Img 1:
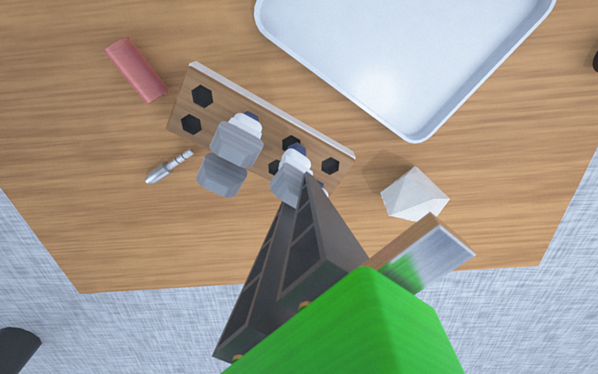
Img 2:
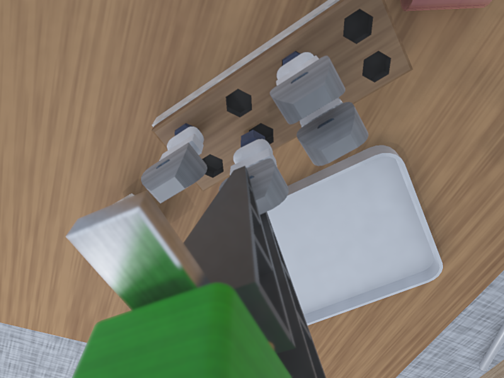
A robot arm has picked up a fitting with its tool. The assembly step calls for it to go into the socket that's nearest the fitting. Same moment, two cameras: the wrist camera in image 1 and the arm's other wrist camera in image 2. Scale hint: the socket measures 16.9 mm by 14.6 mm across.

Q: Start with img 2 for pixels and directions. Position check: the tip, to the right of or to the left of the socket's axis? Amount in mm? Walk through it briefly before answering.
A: Tip at (252, 142), socket at (261, 136)
Gap along the axis ≈ 4.3 mm
Pushed straight in, it lands at (252, 139)
Its miss has a component of 8.8 px to the left
Scale that way ≈ 1.66 px/mm
Offset = 8.8 / 1.66 = 5.3 mm
Answer: left, 5.3 mm
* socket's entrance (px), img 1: (291, 145)
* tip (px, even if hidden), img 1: (296, 151)
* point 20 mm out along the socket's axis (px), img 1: (290, 155)
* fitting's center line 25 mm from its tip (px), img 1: (296, 165)
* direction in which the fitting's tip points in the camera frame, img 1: [0.00, -0.51, 0.86]
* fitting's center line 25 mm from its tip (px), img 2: (253, 160)
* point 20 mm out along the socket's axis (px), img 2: (262, 150)
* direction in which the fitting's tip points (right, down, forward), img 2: [0.00, -0.51, 0.86]
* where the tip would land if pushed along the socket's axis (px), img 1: (296, 149)
